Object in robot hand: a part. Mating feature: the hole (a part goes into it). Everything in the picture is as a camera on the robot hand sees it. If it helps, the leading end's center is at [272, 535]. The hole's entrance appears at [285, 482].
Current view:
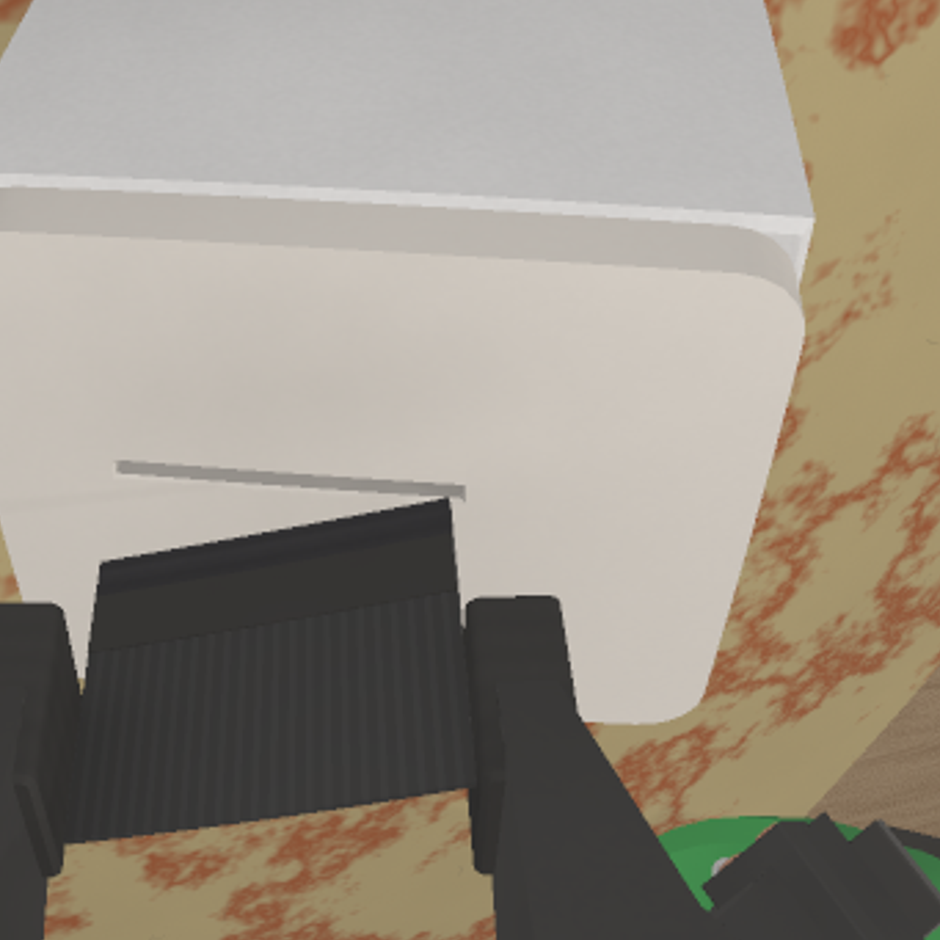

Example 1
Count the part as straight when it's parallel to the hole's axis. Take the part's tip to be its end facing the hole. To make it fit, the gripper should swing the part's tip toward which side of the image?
Right
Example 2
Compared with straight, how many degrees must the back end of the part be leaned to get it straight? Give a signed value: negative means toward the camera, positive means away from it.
+7°
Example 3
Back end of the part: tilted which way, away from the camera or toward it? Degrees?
Toward the camera, 7°
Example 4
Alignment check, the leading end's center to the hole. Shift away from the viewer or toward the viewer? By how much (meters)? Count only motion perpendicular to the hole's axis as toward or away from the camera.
0.002 m away
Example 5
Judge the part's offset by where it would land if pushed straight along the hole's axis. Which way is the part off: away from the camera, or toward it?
toward
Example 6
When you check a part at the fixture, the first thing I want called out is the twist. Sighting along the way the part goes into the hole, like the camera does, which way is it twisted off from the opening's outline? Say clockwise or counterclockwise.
counterclockwise
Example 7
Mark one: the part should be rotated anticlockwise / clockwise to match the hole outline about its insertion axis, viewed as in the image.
clockwise
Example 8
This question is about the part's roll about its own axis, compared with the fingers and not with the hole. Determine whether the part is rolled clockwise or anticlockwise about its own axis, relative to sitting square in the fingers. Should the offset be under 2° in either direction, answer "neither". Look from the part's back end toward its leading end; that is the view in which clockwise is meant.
anticlockwise
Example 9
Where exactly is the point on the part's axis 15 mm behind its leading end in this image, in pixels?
[267, 676]
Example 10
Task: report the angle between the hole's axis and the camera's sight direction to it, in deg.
49
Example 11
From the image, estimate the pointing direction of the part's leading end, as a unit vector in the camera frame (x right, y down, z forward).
[-0.02, -0.59, 0.81]
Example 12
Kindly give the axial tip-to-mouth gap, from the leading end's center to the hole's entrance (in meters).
0.008
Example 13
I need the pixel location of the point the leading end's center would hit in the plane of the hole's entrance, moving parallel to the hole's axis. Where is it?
[284, 465]
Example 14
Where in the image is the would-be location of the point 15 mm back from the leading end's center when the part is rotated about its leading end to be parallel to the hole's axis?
[244, 687]
